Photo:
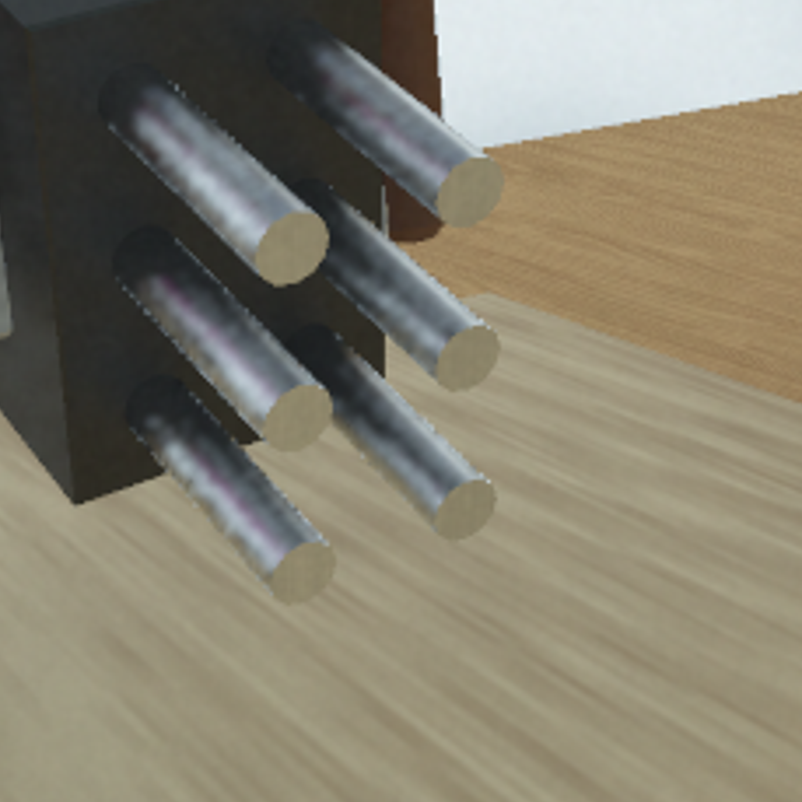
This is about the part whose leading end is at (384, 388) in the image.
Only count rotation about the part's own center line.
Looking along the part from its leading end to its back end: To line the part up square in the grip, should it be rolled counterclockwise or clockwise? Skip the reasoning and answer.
Clockwise
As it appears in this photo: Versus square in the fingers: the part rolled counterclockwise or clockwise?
Counterclockwise
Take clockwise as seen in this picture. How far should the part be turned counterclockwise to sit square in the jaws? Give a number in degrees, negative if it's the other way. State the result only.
-6
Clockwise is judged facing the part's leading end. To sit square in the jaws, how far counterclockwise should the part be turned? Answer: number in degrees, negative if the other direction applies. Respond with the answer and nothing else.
-6
